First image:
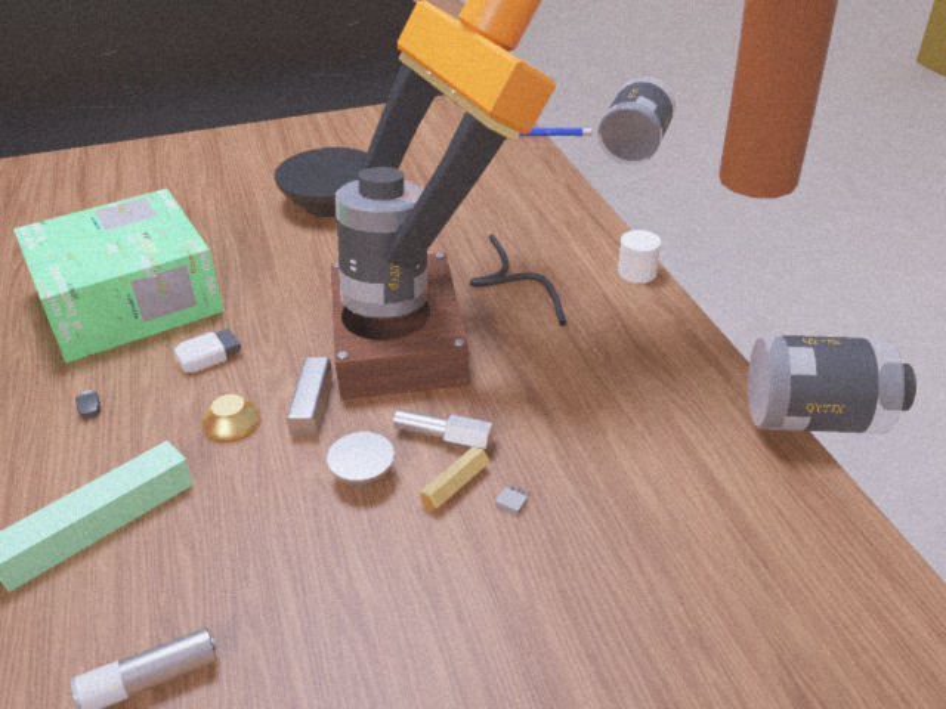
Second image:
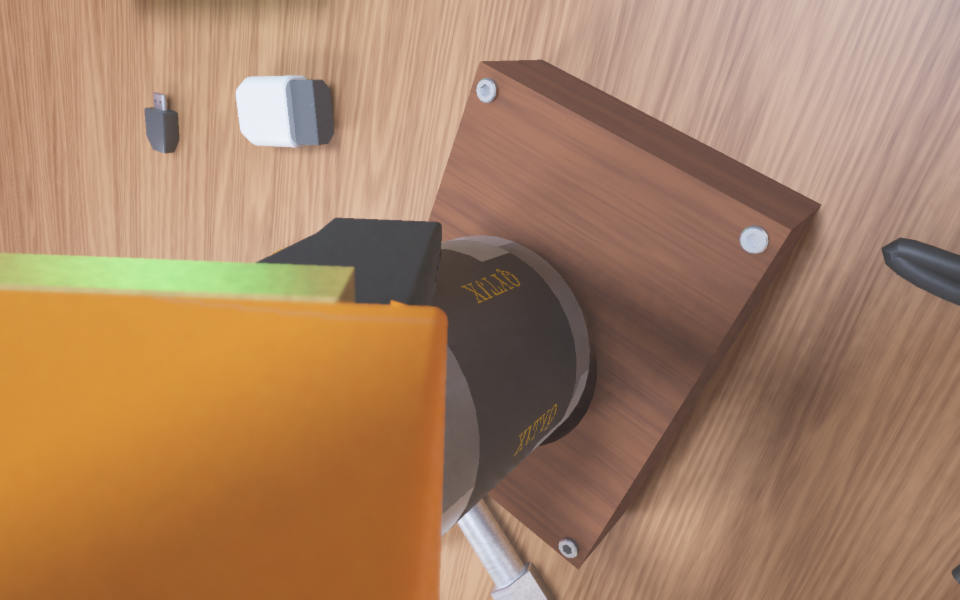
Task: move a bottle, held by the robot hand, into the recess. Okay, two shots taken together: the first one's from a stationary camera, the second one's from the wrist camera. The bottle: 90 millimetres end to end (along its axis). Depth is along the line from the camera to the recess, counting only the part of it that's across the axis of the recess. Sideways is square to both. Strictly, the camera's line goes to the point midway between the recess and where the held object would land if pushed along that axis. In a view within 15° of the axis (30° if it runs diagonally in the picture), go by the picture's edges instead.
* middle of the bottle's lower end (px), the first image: (383, 299)
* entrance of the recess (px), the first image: (385, 313)
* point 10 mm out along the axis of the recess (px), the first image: (384, 301)
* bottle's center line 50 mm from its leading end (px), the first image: (382, 232)
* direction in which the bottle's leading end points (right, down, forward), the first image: [-0.03, 0.86, 0.51]
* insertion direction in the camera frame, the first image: [0.02, 0.78, 0.63]
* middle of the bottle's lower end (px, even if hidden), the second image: (490, 341)
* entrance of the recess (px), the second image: (499, 348)
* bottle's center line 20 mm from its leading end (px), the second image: (454, 360)
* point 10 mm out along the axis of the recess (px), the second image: (480, 359)
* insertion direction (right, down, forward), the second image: [0.57, -0.27, 0.78]
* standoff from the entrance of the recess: 8.0 mm
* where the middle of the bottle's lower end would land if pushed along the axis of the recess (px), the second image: (505, 332)
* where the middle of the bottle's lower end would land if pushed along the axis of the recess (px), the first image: (384, 308)
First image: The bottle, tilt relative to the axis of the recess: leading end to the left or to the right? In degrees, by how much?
left, 4 degrees
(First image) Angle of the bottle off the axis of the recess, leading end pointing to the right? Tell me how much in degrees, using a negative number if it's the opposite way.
-4
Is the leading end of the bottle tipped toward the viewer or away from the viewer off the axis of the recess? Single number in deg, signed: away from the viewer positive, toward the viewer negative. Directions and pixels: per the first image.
-8
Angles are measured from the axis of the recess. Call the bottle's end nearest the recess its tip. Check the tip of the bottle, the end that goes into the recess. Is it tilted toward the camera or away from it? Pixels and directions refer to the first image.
Toward the camera
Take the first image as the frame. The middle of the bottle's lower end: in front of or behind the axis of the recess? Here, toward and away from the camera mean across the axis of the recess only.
behind
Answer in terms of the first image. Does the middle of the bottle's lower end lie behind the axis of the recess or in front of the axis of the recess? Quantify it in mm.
behind, 5.8 mm
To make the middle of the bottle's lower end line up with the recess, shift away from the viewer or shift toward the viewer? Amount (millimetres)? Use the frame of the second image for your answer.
away, 4.8 mm
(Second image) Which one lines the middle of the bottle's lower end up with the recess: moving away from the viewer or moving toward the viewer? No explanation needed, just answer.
away
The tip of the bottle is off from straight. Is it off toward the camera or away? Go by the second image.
away
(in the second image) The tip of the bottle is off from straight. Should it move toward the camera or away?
toward
